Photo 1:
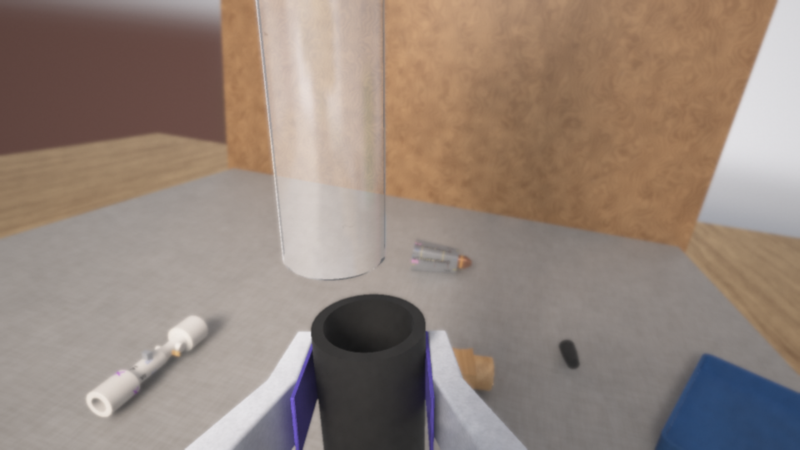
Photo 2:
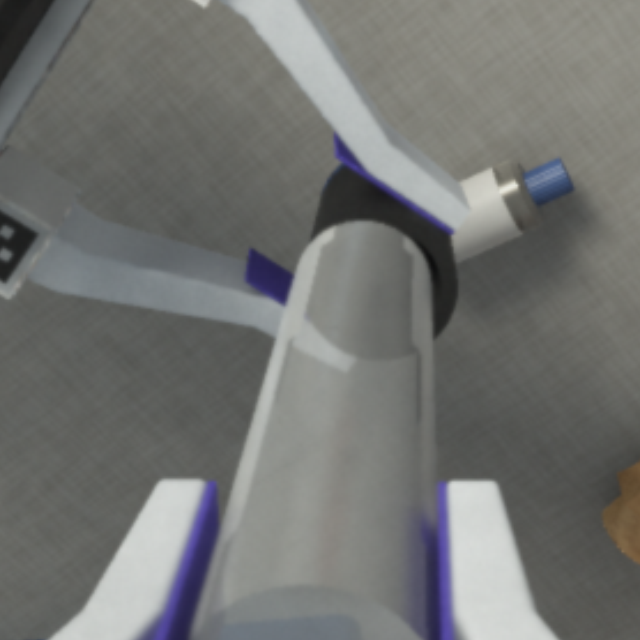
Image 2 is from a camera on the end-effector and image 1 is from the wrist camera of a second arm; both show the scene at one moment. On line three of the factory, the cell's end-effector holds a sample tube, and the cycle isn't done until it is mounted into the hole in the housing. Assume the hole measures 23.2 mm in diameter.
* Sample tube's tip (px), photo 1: (335, 258)
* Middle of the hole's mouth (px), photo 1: (368, 323)
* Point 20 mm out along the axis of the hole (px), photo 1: (365, 252)
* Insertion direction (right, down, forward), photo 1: [0.01, 0.93, 0.36]
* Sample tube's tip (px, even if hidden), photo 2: (363, 283)
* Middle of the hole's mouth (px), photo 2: (379, 288)
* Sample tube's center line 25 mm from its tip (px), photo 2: (355, 345)
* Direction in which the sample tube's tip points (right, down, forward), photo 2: [0.03, -0.29, 0.96]
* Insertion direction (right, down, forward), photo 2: [0.01, -0.28, 0.96]
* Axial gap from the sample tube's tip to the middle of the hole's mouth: 22.0 mm
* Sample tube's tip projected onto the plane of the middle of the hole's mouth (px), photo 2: (366, 242)
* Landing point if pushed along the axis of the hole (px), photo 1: (342, 340)
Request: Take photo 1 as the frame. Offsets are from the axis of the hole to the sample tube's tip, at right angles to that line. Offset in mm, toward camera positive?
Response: 6.2 mm
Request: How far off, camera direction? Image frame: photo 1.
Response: 6.2 mm too close to the camera.
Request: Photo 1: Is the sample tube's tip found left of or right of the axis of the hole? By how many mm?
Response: 6.8 mm left
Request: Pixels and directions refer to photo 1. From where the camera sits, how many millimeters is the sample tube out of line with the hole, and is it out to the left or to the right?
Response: 6.8 mm, to the left
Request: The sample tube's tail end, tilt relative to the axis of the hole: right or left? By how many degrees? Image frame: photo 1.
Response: 1° right
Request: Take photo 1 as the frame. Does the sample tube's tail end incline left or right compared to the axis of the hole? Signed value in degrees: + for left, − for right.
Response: -1
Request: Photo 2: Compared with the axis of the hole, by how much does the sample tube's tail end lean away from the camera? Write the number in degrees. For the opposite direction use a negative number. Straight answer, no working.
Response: 1
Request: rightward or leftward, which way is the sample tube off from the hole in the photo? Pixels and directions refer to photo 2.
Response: leftward
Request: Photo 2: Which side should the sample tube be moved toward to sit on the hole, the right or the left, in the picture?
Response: right
